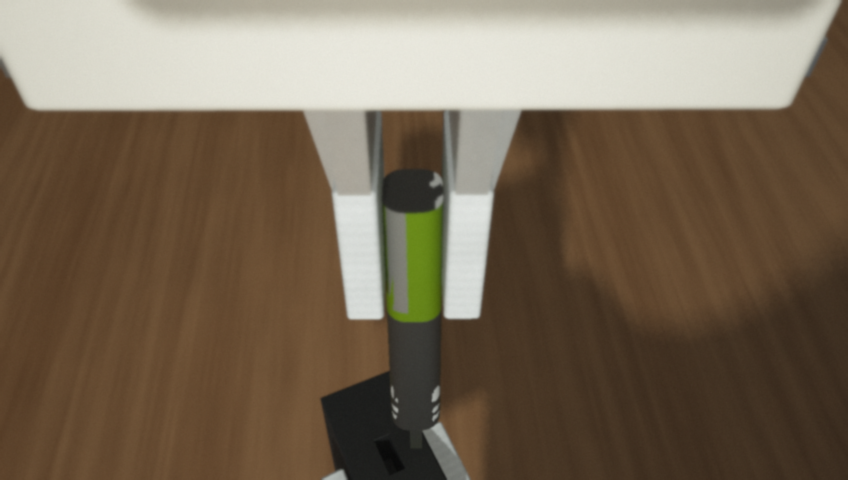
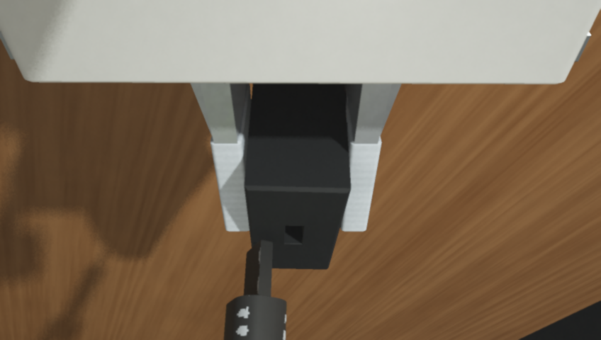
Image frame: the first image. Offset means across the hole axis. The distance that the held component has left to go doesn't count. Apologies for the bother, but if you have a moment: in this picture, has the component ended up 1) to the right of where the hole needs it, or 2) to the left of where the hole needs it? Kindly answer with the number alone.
1
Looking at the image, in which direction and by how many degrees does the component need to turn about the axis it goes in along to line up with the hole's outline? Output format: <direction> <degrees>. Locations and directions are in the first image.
counterclockwise 25
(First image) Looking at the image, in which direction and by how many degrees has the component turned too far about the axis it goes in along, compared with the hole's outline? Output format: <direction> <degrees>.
clockwise 25
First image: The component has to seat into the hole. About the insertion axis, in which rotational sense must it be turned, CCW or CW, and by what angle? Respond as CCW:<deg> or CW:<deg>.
CCW:25
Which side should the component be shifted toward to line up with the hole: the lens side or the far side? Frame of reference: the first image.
the lens side
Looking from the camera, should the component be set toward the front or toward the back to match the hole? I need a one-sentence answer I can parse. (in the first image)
It should be set toward the front.
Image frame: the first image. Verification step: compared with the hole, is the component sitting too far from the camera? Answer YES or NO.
YES
